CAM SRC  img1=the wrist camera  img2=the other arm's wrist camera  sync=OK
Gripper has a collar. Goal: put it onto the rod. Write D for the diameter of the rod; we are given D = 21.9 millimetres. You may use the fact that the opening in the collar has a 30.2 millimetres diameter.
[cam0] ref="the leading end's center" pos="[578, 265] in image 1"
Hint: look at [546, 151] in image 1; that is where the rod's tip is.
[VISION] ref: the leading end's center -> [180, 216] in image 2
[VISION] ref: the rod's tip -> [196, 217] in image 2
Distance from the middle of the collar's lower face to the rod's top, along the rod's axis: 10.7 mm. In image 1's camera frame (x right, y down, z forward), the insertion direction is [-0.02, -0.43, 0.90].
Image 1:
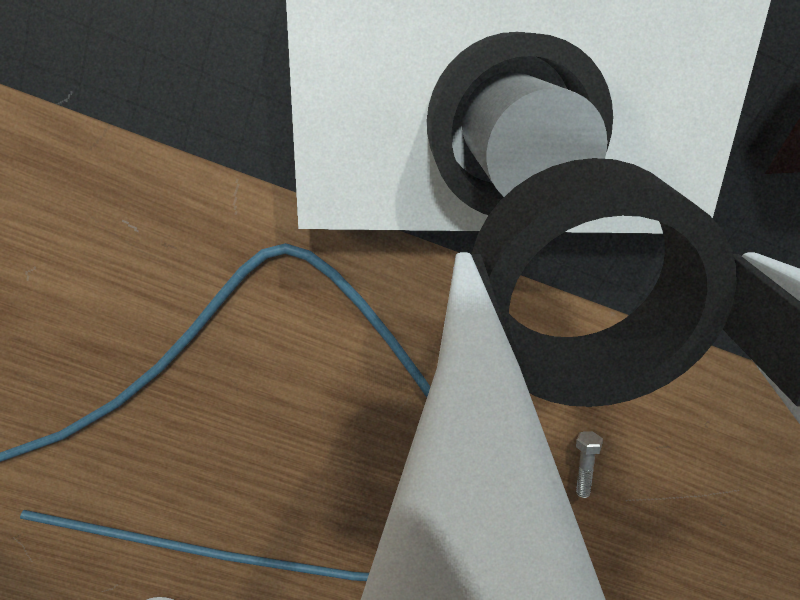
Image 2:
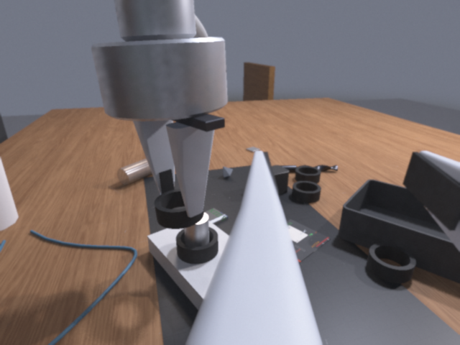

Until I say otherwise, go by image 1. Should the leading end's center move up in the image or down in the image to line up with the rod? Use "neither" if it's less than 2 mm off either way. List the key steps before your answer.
Leading end at [578, 265], rod at [546, 151]
Gap along the axis ≈ 10.7 mm
Pushed straight on, it lands at [561, 244]
Its miss has a component of 93.1 px down in the image
Scale that way ≈ 5.21 px/mm
Offset = 93.1 / 5.21 = 17.9 mm
Answer: up
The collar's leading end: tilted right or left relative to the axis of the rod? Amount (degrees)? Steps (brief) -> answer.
Leading end at [578, 265]
10 mm back along its center line: [595, 291]
If it were straight, that would be at [597, 289]
The difference has a component of 1.1 px left
At about 6.11 px/mm, that's 1.1 / 6.11 = 0.2 mm
Its rear end leans asin(0.2 / 10) = 1° that way, so its leading end points right
Answer: right, 1°
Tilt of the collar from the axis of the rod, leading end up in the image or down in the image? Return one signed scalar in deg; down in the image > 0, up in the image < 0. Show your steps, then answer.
Leading end at [578, 265]
10 mm back along its center line: [595, 291]
If it were straight, that would be at [597, 289]
The difference has a component of 2.7 px down in the image
At about 5.65 px/mm, that's 2.7 / 5.65 = 0.5 mm
Its rear end leans asin(0.5 / 10) = 3° that way, so its leading end points up in the image
Answer: -3
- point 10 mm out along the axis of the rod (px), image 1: [562, 164]
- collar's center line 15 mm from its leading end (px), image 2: [178, 200]
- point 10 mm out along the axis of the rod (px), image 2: [195, 207]
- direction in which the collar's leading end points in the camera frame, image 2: [0.05, 0.91, 0.40]
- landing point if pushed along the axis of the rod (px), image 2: [181, 227]
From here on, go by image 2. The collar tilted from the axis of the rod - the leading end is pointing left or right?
right
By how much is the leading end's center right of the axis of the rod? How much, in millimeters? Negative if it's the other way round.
-13.0
